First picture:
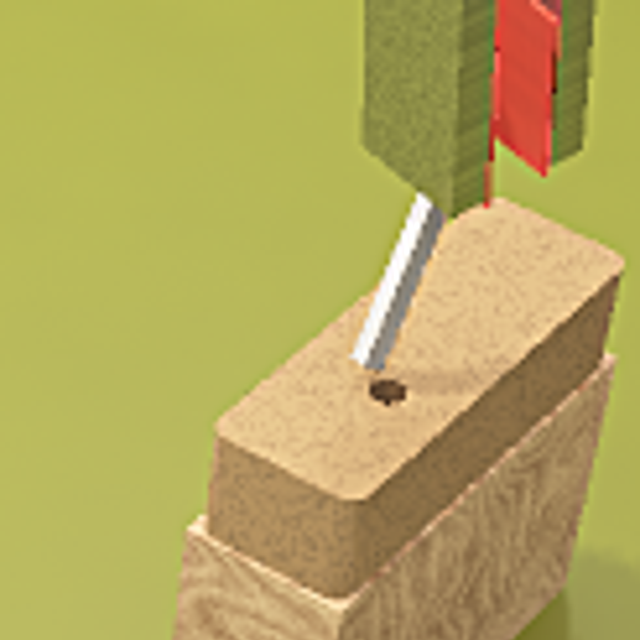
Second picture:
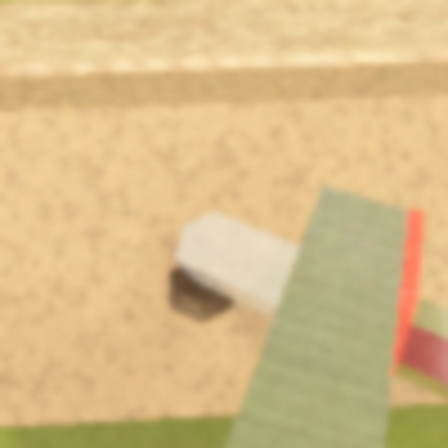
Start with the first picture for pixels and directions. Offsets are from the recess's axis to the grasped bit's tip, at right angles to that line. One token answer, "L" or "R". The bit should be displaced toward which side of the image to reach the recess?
R
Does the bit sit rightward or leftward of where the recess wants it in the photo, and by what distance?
Leftward, 4.0 mm
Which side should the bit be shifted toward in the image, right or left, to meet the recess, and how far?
Right, 4.0 mm
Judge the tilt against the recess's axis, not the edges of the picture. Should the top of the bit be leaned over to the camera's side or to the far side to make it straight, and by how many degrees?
To the camera's side, 24 degrees.
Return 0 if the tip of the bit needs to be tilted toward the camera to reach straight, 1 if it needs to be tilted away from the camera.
1
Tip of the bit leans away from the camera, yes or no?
No
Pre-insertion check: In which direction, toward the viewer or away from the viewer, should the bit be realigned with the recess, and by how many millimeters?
Toward the viewer, 2.5 mm
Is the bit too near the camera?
No
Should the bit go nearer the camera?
Yes
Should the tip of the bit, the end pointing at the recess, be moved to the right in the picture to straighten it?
Yes
